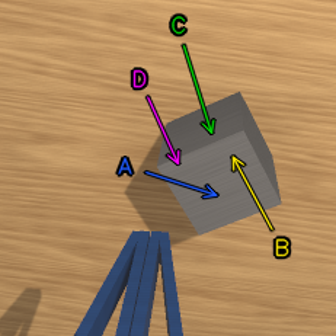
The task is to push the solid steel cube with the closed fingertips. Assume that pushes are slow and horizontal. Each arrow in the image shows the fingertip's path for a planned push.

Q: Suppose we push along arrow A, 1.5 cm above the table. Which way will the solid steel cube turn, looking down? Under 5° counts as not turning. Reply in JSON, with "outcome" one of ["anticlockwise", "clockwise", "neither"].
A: {"outcome": "anticlockwise"}
